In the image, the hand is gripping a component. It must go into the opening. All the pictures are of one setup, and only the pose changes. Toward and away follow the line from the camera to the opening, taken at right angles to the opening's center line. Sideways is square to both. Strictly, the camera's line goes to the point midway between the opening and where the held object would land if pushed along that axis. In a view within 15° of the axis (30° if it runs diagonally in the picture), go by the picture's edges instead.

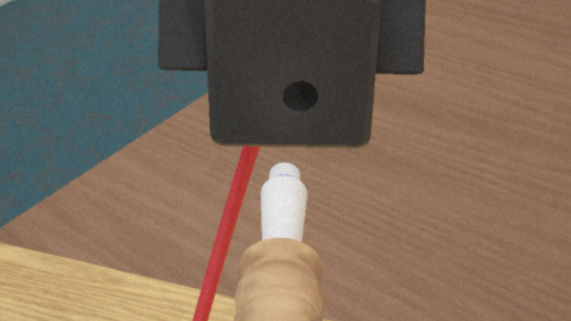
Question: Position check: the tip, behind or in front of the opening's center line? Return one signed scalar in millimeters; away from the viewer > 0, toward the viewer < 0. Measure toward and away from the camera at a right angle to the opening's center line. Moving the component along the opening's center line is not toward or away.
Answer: 10.9
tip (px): (284, 174)

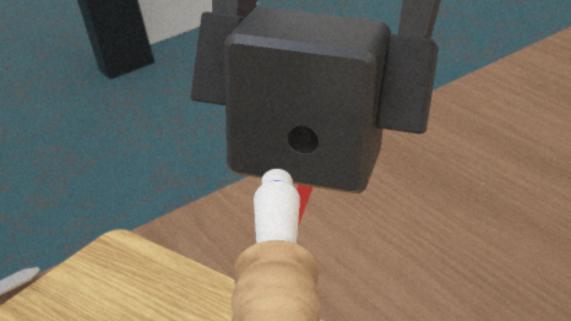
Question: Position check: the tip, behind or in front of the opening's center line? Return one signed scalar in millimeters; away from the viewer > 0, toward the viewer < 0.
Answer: -1.3
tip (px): (276, 181)

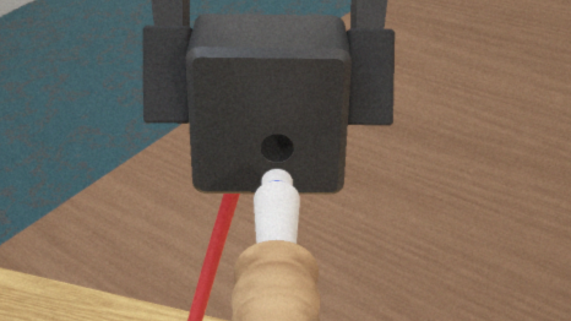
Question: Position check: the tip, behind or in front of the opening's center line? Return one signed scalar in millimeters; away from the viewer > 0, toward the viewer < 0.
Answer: 0.0
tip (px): (276, 181)

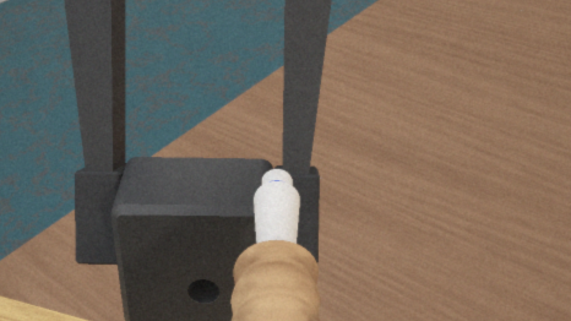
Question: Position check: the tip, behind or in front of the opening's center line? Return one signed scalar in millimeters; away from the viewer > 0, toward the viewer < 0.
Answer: -27.9
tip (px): (276, 181)

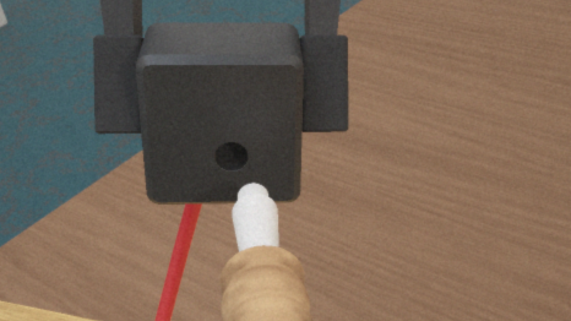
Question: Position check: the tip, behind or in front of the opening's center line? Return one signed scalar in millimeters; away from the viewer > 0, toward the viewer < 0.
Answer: 2.3
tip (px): (252, 196)

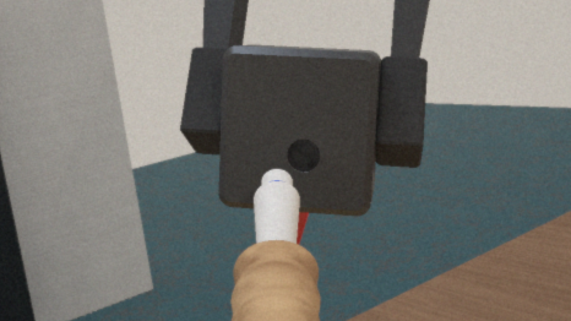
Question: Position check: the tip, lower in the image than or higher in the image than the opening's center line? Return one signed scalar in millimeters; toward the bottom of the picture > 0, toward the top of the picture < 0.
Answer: 2.9
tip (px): (276, 181)

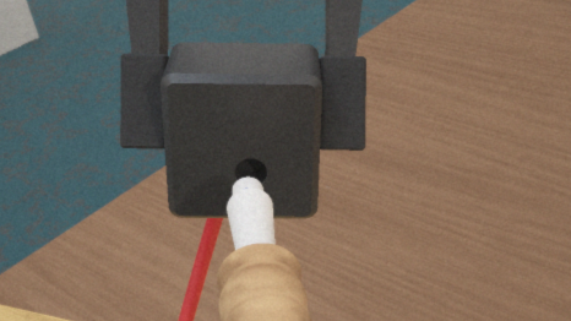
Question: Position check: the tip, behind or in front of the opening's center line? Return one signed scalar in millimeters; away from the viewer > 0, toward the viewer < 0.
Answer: -3.5
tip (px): (247, 189)
